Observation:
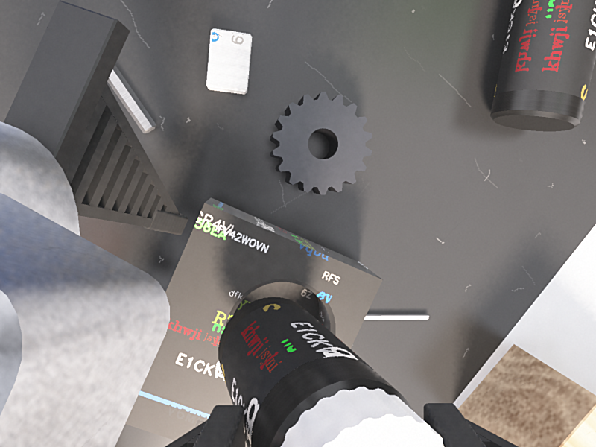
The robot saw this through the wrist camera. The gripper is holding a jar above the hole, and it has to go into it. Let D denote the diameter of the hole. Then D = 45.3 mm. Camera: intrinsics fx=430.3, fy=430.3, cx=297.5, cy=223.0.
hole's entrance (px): (281, 332)
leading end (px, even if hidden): (268, 345)
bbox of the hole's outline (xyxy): [229, 283, 331, 381]
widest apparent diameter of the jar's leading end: 94 px
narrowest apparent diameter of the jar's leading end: 83 px
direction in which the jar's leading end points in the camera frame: [-0.32, -0.10, 0.94]
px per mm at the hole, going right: 2.3
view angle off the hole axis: 22°
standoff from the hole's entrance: 20.4 mm
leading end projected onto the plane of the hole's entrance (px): (265, 327)
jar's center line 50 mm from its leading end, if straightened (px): (279, 415)
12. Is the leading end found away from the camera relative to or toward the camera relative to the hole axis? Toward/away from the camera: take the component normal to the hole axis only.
toward
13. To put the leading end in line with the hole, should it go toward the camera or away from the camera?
away
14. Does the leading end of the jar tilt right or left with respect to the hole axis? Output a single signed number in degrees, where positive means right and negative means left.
-11
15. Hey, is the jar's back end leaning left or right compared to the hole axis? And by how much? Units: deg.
right, 11°
